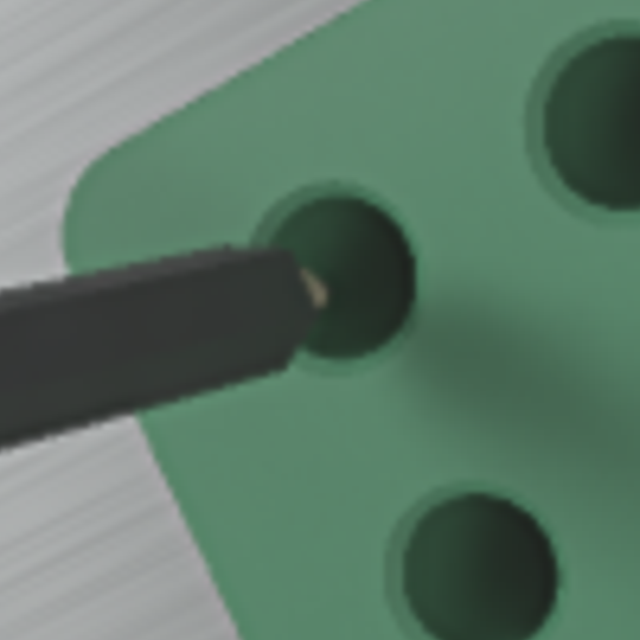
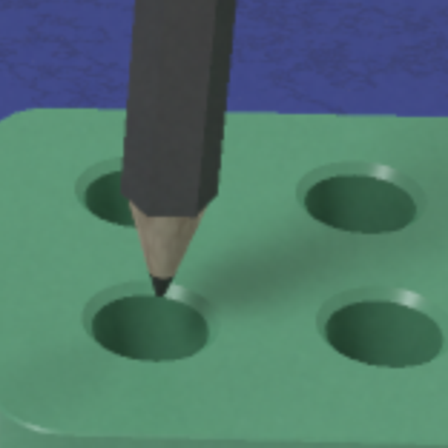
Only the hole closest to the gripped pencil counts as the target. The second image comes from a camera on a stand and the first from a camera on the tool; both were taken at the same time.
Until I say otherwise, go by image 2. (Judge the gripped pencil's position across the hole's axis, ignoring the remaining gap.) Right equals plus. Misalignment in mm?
0.7 mm
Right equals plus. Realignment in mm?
-0.7 mm
